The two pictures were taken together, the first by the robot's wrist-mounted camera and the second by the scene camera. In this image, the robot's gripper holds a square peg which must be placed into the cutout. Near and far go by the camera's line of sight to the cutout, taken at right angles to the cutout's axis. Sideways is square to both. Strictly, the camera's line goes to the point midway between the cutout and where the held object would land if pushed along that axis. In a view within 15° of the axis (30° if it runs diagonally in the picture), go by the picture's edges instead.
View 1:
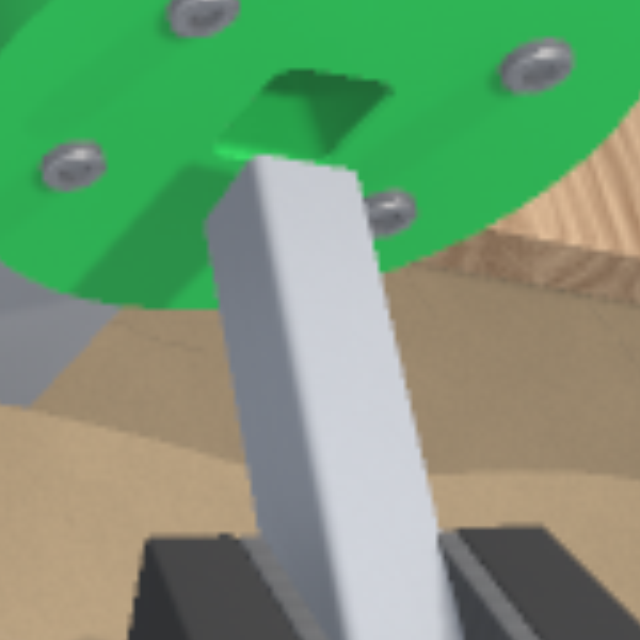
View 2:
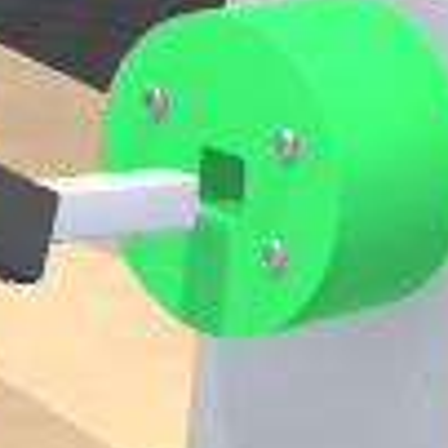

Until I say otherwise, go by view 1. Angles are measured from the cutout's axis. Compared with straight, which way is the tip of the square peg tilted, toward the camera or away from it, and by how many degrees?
Away from the camera, 7°
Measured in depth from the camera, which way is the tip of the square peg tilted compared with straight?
Away from the camera
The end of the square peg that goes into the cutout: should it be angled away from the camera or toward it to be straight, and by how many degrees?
Toward the camera, 7°
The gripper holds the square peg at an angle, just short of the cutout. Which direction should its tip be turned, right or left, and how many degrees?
Left, 3 degrees
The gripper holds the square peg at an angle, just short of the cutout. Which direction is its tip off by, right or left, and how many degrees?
Right, 3 degrees
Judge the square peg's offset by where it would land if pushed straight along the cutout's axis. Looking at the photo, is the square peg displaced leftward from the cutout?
Yes
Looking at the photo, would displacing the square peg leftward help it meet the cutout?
No
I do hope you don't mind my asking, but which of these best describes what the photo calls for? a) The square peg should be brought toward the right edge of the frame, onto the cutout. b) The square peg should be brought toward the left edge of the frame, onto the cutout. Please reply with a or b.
a
